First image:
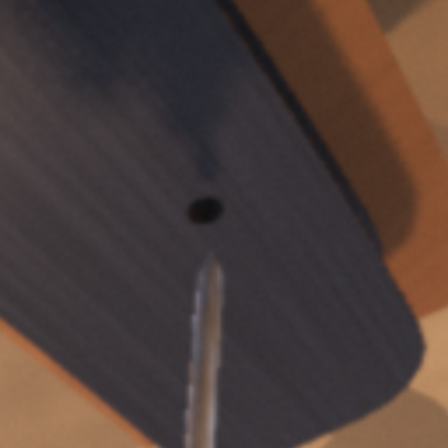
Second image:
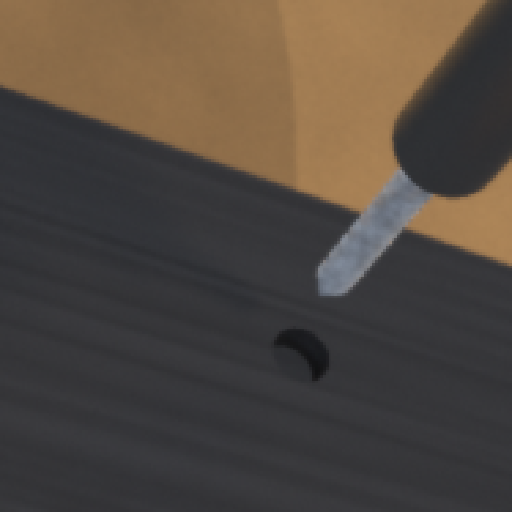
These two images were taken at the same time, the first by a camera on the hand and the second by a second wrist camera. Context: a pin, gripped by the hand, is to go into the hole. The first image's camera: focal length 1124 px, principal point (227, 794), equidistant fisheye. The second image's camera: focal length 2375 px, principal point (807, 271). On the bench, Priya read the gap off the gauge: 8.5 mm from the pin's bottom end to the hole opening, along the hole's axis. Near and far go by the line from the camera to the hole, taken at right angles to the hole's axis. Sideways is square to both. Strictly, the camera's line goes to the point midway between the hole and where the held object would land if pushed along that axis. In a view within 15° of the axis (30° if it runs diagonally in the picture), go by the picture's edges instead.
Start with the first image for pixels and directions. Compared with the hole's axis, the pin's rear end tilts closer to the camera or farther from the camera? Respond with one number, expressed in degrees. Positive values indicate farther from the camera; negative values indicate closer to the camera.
-4
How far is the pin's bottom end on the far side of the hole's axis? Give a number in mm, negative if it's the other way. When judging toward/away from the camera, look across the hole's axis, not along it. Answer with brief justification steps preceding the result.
The first image: tip at (212, 252), hole at (205, 210)
The second image: tip at (321, 293), hole at (300, 354)
Let g be the gap along the axis, d the offset away from the first image's camera, and s the offset to the right in the first image
s ≈ -0.8 mm
In the first image it looks 4.5 mm out along the axis: 0.7 g + 0.71 d = 4.5
In the second image it looks -1.8 mm across the axis (right is positive): 0.97 d - 0.25 s = -1.8
Solving: g = 8.5 mm, d = -2.1 mm
So: -2.1
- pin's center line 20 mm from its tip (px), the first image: (202, 396)
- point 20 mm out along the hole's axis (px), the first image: (250, 338)
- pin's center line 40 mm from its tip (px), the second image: (502, 79)
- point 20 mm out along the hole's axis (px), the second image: (424, 218)
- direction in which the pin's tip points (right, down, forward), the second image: [-0.42, 0.30, 0.86]
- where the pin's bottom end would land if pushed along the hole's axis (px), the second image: (272, 349)
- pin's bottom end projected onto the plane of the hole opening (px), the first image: (194, 201)
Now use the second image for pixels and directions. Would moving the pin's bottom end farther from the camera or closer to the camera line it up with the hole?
farther
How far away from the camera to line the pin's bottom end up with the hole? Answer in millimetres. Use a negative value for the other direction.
1.3
